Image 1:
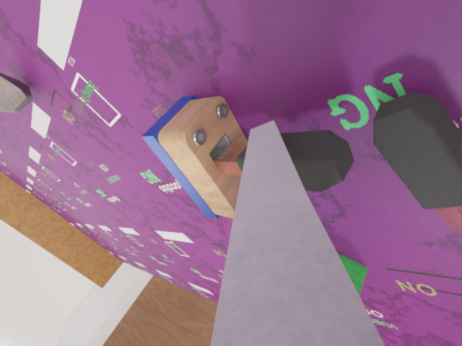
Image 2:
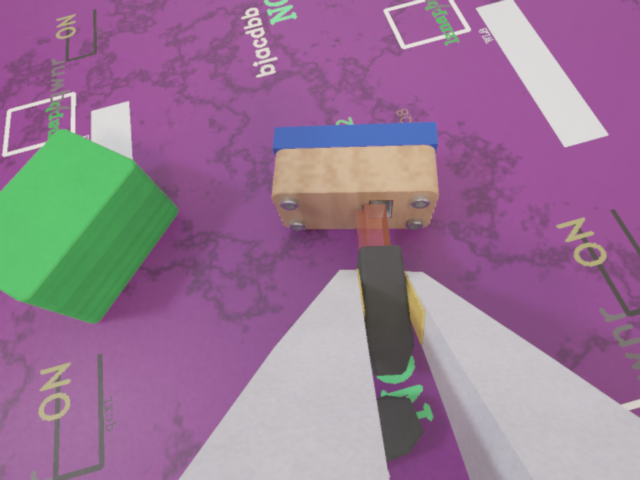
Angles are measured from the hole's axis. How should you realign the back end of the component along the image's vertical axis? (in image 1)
Tilt it down
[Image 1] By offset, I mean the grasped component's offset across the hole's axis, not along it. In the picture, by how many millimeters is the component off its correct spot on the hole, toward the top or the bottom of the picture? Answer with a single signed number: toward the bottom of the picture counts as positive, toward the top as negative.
+3 mm
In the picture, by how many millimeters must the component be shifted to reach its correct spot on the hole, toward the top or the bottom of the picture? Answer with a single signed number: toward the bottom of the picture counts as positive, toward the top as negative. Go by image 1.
-3 mm
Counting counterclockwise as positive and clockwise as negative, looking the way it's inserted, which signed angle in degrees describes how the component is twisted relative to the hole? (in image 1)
-4°
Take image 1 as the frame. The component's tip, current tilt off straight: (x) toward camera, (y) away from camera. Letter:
y
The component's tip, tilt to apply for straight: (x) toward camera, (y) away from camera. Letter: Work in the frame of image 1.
x
